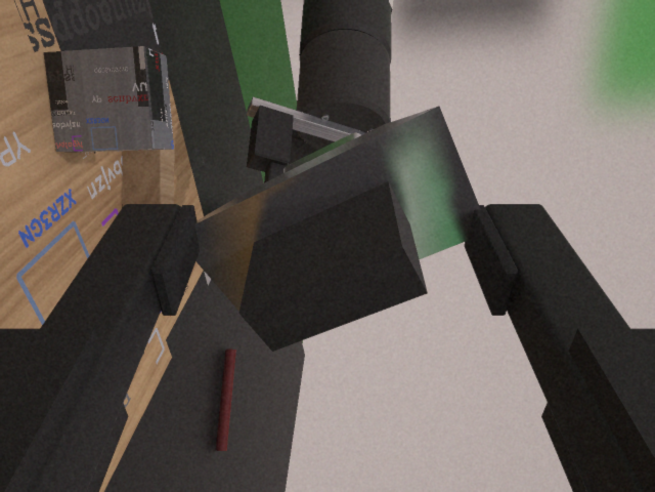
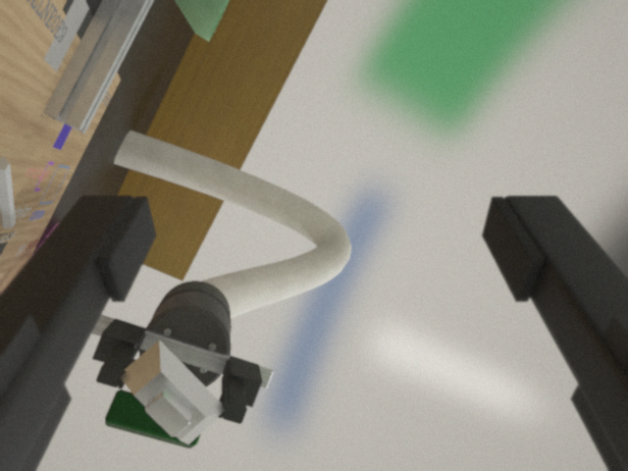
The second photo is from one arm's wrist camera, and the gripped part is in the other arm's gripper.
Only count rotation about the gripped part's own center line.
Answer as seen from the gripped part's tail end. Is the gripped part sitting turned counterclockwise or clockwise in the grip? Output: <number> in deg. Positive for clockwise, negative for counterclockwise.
-28
